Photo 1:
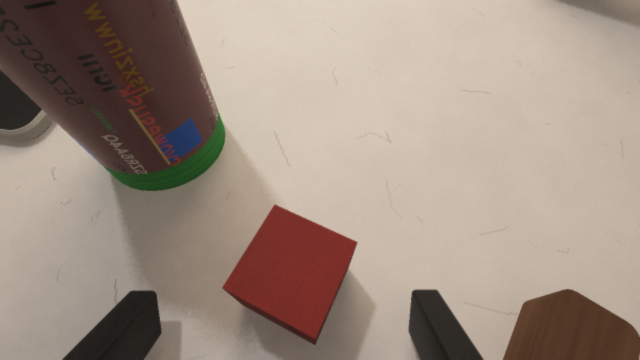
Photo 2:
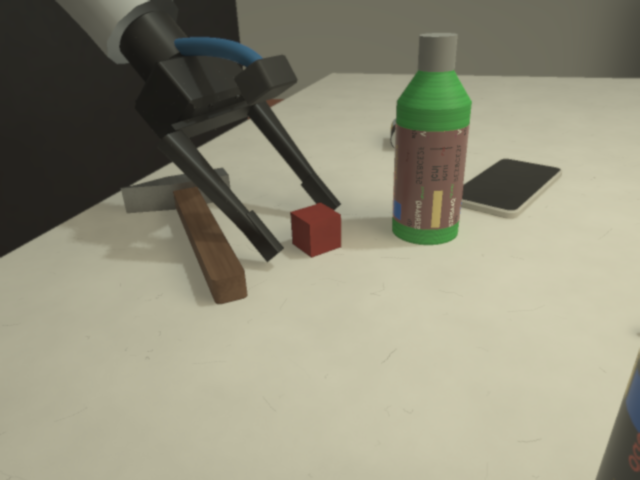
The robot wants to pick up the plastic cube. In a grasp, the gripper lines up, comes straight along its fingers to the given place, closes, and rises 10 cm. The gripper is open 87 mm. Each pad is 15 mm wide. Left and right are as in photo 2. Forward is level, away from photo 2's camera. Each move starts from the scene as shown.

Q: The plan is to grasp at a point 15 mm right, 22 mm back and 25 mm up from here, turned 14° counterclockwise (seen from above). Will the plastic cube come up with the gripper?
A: No

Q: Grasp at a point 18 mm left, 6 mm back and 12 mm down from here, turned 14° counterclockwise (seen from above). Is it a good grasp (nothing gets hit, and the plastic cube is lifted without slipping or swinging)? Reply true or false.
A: false

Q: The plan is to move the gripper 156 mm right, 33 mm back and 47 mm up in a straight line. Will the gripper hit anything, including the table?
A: Yes

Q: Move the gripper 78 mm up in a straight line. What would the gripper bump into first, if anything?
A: Nothing

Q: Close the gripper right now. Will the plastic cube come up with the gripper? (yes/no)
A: yes

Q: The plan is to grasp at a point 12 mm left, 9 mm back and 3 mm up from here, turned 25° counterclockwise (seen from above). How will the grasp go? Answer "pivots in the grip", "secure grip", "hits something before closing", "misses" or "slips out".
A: slips out

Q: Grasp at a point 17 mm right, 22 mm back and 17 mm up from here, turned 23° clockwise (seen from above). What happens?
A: It's held firmly, and lifts cleanly.

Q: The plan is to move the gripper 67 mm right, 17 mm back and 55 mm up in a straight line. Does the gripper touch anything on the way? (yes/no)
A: yes

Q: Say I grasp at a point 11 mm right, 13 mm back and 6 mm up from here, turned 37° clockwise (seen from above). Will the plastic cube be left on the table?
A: No

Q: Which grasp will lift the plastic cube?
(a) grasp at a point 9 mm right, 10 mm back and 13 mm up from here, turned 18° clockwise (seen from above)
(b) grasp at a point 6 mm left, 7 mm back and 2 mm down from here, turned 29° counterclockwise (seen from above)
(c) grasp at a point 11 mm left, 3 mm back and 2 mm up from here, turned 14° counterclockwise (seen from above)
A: (a)
